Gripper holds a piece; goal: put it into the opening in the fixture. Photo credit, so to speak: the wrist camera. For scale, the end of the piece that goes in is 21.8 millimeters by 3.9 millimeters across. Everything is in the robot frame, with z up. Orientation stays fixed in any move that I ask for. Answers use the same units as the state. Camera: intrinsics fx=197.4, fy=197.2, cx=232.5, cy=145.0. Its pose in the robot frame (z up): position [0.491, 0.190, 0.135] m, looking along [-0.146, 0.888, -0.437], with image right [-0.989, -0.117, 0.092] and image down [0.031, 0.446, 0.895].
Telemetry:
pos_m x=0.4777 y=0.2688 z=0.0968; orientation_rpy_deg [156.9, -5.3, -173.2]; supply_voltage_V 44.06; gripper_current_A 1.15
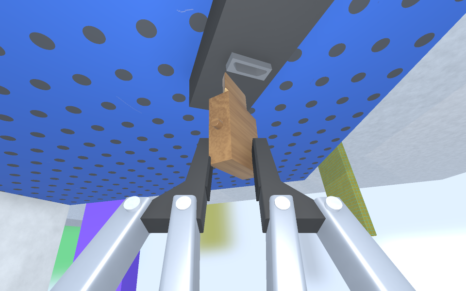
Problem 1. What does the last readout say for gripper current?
1.15 A
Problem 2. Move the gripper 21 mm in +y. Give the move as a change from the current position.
x=0.0000 y=0.0210 z=0.0000
